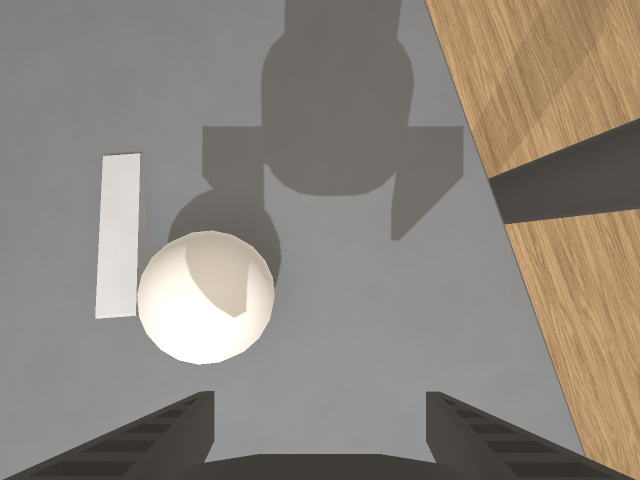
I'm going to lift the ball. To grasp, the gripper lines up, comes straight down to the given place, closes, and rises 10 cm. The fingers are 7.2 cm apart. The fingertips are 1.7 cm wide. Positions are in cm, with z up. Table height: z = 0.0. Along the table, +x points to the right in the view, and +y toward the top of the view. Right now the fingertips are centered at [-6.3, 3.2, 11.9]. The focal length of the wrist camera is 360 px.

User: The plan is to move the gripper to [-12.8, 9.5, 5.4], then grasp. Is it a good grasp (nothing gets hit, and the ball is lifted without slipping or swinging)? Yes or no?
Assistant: No

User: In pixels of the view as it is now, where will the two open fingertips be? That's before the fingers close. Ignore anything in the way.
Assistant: [128, 237] and [265, 237]
